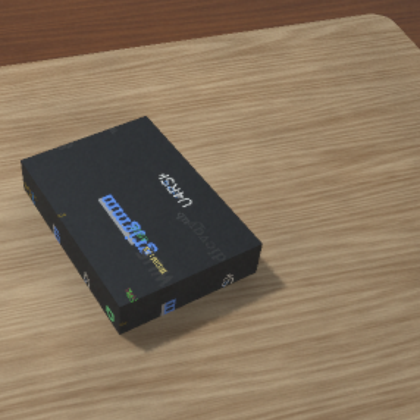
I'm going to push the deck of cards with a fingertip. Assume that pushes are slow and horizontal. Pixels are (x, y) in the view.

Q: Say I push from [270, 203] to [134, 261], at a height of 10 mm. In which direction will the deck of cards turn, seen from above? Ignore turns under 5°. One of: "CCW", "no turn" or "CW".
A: CW
